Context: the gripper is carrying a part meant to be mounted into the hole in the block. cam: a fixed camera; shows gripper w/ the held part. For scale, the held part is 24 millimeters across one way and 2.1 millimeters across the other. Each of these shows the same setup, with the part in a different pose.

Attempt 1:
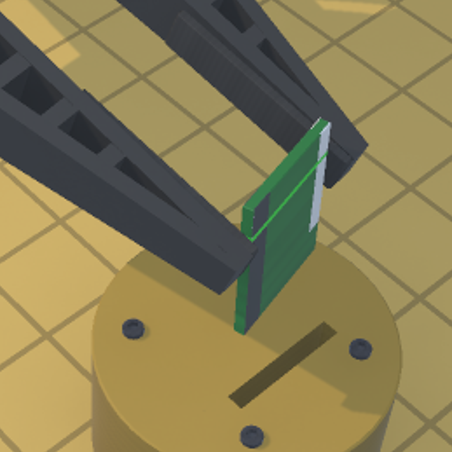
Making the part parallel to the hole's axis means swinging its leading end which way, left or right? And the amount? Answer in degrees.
1.9 degrees left

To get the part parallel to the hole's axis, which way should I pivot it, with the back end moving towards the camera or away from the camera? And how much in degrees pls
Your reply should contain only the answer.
1.7 degrees towards

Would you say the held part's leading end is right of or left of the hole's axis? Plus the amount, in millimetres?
4 mm left

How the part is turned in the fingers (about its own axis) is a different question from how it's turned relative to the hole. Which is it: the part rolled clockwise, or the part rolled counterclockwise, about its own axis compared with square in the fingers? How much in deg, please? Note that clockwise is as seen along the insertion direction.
5.5 degrees counterclockwise

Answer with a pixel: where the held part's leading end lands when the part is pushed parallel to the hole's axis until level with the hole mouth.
(266, 345)

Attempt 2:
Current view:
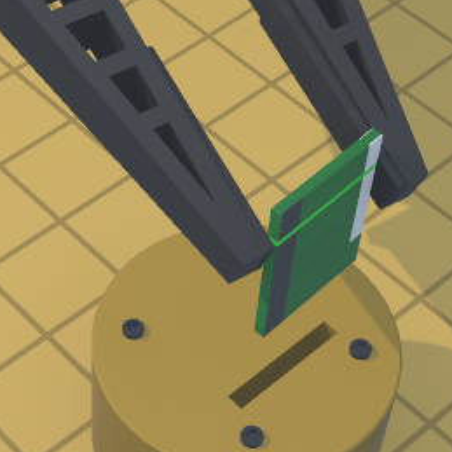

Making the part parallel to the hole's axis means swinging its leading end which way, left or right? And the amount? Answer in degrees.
0.0 degrees

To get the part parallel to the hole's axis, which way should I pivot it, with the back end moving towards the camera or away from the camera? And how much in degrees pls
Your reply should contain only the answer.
0.0 degrees

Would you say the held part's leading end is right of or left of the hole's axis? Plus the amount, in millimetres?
2 mm right

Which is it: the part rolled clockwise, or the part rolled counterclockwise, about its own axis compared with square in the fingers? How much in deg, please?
13.2 degrees counterclockwise

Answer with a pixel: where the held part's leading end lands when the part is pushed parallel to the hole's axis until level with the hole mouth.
(292, 370)
